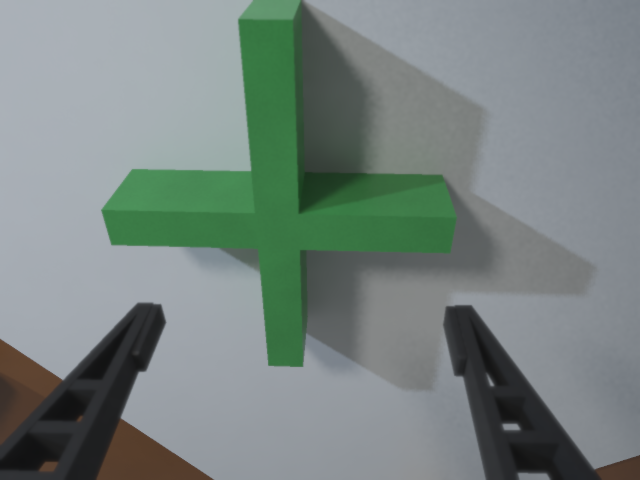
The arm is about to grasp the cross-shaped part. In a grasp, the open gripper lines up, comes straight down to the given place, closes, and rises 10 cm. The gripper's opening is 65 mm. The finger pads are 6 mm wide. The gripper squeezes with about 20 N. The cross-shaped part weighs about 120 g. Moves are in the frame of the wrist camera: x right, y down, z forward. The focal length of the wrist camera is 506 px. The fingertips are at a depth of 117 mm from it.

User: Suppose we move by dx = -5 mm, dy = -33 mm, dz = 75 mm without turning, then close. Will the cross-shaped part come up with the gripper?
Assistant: No
